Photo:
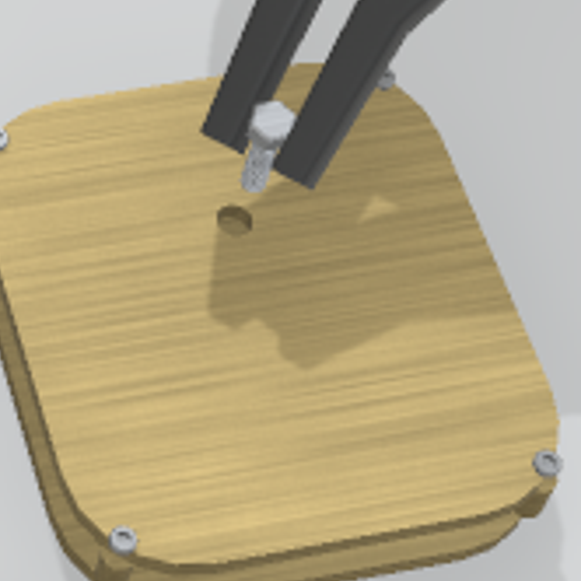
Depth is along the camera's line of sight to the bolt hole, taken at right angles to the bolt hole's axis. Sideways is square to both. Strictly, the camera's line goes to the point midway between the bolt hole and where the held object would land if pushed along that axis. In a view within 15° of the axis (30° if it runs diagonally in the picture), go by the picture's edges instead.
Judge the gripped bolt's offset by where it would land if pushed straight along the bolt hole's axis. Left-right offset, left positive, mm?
-0.9 mm
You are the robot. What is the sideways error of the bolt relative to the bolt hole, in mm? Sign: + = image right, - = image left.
+0.9 mm
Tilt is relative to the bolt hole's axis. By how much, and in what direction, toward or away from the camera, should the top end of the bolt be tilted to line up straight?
7° away from the camera
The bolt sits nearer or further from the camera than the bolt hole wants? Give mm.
Further, 3.2 mm.
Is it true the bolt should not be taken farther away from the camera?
Yes
